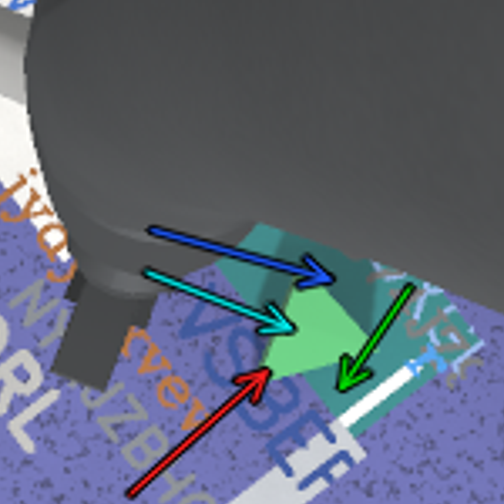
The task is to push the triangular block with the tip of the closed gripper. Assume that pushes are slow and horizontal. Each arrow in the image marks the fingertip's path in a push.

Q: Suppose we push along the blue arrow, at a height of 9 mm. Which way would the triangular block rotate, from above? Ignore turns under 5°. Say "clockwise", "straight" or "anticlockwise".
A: clockwise

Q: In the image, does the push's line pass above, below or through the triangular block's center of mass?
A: Above it

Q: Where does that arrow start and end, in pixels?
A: From (151, 230) to (328, 279)
